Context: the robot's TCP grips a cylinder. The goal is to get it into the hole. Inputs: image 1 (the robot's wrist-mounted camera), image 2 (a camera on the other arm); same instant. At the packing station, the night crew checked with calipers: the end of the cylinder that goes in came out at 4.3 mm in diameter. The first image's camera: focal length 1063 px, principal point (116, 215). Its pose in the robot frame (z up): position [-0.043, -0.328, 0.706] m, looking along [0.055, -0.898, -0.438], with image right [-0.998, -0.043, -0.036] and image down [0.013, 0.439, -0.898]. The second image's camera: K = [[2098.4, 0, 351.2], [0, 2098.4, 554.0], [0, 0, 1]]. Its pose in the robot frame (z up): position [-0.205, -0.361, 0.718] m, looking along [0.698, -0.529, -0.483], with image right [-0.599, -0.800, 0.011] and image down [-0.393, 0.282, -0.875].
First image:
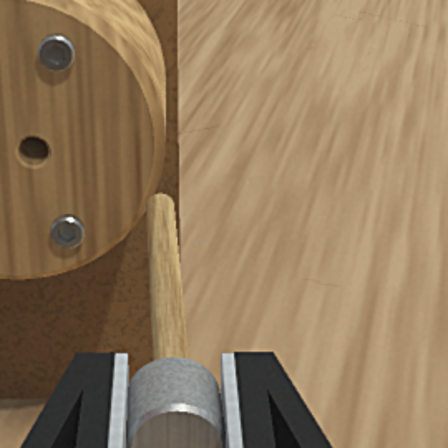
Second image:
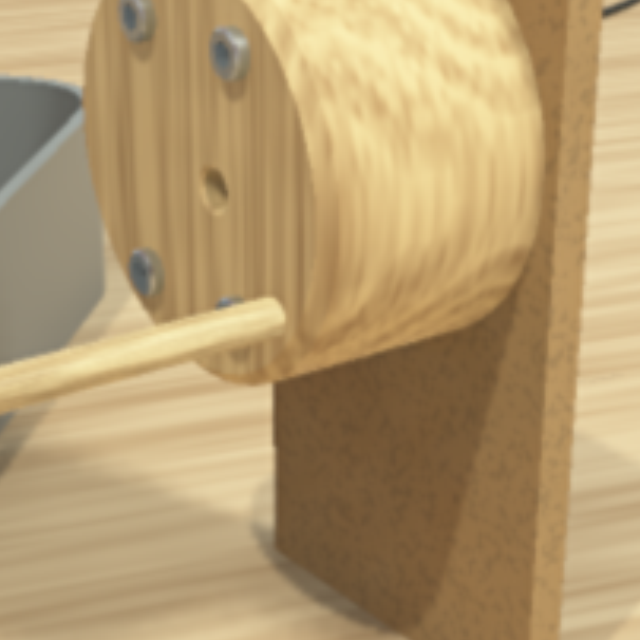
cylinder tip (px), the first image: (160, 205)
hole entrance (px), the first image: (33, 152)
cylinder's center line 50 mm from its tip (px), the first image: (172, 390)
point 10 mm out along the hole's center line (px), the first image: (25, 178)
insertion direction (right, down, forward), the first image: [0.04, -0.44, 0.90]
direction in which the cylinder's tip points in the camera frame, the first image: [0.01, -0.42, 0.91]
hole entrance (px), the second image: (213, 190)
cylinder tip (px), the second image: (274, 316)
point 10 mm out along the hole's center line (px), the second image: (135, 208)
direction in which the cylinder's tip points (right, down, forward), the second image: [0.78, -0.28, 0.56]
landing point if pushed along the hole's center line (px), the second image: (319, 304)
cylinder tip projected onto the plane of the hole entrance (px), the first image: (160, 189)
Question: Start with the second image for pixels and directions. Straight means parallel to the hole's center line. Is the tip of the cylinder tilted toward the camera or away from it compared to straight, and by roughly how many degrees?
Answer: Away from the camera, 2°
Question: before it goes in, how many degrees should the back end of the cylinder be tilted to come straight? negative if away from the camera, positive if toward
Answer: -2°
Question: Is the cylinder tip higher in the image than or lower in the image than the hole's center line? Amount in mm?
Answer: lower, 14.4 mm
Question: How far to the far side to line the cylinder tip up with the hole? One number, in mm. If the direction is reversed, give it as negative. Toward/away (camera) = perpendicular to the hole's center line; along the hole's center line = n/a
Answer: +15.2
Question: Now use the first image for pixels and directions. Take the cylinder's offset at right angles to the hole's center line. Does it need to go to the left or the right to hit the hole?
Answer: left
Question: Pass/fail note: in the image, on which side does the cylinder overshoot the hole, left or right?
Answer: Right
